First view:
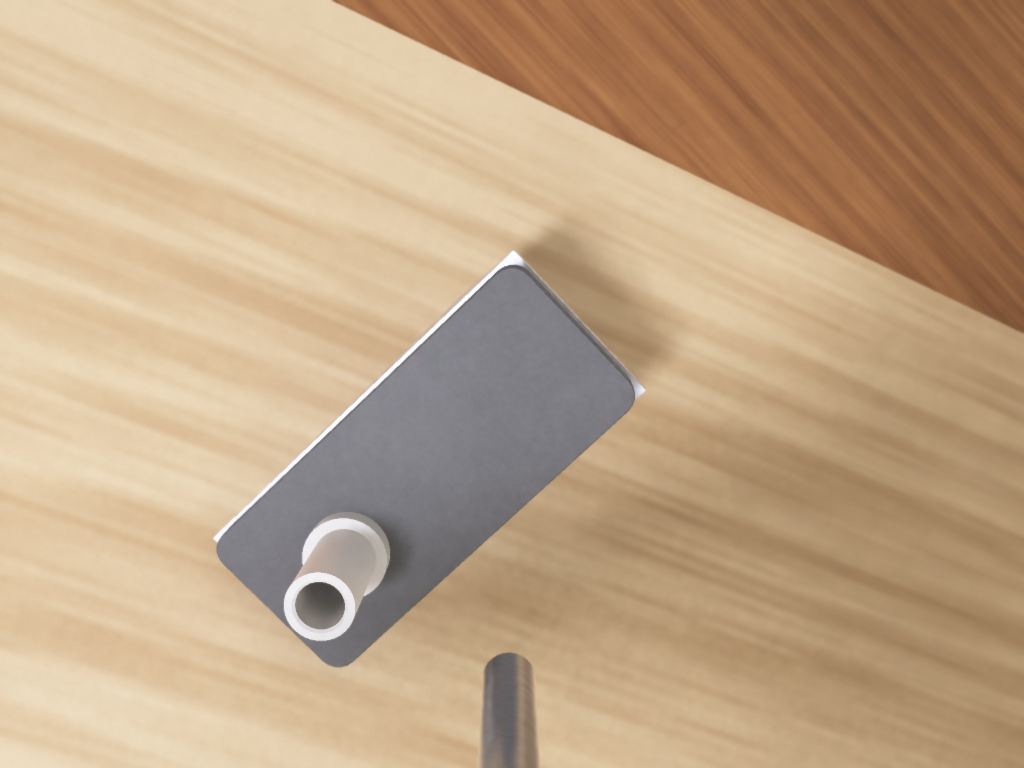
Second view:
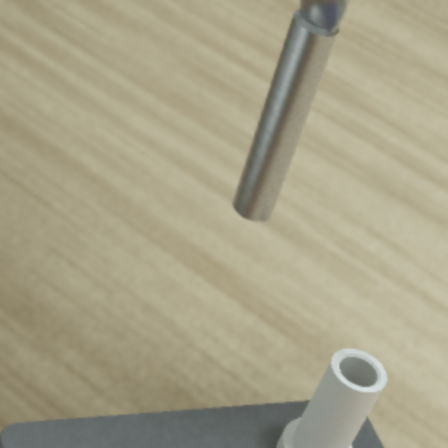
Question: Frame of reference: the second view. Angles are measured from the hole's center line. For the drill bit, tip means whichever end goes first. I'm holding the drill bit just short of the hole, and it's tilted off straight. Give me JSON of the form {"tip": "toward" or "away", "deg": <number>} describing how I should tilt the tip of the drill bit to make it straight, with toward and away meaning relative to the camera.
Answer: {"tip": "toward", "deg": 3}
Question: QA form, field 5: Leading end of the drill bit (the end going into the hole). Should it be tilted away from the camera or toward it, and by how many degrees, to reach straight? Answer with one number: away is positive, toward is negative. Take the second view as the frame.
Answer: -3°
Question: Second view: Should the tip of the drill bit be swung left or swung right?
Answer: It should be swung left.
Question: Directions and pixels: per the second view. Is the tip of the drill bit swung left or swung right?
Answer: It's swung right.
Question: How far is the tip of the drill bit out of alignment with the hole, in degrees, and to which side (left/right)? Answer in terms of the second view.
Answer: 2 degrees, right
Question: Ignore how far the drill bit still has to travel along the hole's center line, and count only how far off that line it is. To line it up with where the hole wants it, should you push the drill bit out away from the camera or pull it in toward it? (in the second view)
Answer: Pull in
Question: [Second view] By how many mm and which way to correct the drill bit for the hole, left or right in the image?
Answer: 31.5 mm right
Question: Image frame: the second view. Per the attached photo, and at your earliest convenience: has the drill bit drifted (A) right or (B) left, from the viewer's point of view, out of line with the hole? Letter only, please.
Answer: B
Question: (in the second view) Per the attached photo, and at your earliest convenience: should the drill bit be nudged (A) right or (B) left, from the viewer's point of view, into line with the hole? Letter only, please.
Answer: A
